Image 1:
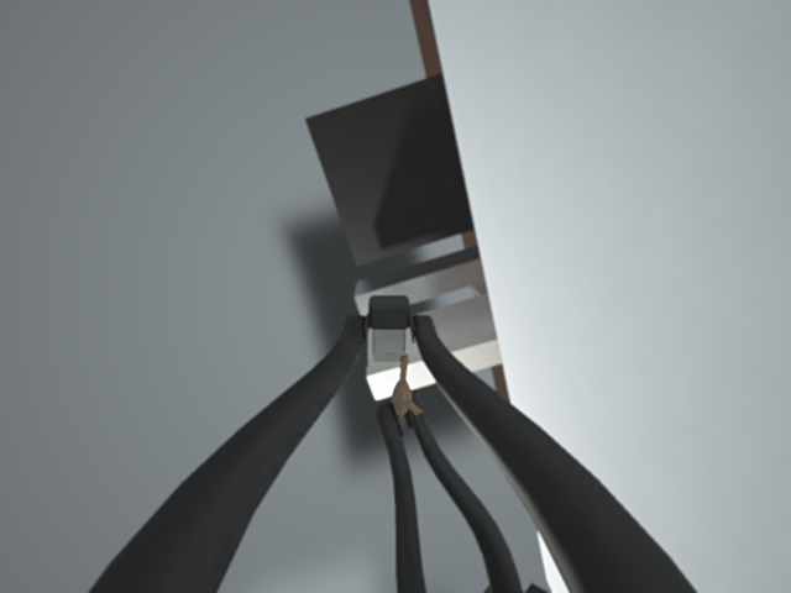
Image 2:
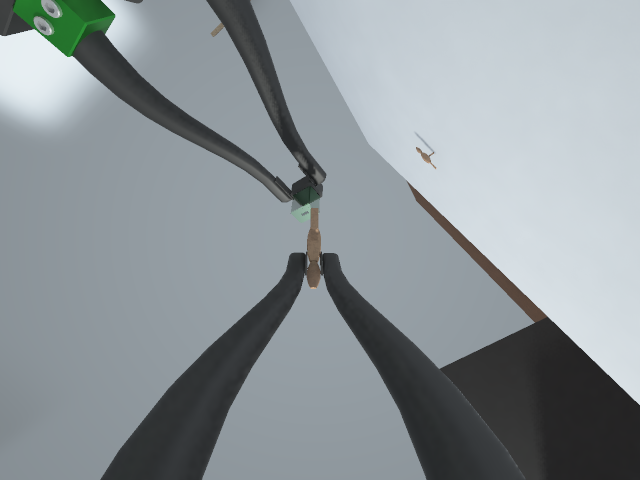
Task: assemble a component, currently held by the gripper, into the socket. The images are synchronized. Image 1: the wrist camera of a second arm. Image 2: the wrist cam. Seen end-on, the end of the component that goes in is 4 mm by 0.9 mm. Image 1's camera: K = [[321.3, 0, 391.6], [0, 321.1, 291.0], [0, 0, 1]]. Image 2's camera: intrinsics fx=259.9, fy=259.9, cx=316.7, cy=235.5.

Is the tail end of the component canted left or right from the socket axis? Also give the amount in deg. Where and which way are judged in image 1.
3 degrees left

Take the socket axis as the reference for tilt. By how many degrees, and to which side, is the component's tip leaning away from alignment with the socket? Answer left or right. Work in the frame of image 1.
3 degrees, right

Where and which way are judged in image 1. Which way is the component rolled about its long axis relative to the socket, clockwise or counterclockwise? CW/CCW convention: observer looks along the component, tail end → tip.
clockwise

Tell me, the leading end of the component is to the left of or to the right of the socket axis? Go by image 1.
right

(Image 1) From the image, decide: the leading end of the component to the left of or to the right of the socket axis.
right

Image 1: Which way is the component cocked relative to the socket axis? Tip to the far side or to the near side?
near side

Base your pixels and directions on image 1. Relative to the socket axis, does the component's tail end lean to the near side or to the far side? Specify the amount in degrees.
6 degrees to the far side

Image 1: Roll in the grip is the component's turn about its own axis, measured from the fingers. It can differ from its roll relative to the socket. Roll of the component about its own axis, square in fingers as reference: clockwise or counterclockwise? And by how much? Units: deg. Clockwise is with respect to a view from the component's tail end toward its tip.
Hard to tell from this view: somewhere between 21 degrees clockwise and 14 degrees counterclockwise. A closer look or another angle would help.

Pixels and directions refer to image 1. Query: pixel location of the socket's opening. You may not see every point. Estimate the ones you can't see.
(388, 355)

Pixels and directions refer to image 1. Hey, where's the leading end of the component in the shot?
(404, 355)

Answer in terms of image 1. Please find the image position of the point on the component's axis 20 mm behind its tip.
(401, 393)

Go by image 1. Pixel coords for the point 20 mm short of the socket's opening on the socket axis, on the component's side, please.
(388, 396)

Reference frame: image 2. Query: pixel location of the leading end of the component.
(314, 208)

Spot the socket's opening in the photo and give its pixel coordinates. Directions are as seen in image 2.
(304, 213)

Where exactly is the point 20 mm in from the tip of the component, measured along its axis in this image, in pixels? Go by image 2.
(314, 241)

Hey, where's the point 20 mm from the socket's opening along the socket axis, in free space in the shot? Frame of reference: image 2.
(302, 242)

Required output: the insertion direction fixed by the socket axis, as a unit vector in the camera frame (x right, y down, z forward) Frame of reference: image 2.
[0.03, -0.75, 0.66]

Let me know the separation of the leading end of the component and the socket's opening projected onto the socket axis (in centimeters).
0.02

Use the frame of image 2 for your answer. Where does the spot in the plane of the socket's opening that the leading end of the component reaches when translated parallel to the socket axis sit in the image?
(314, 208)

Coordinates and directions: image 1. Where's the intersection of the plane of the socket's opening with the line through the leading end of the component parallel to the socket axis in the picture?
(404, 355)

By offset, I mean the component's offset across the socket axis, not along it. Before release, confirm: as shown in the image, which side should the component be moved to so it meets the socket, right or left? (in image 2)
Left

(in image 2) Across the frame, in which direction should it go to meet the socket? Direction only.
left

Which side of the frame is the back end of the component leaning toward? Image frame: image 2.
Right

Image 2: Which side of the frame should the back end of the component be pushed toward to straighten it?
Left

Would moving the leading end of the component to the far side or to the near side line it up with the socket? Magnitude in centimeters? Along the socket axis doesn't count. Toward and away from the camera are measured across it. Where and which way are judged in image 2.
0.42 cm to the far side

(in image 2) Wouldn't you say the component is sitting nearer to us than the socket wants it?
Yes
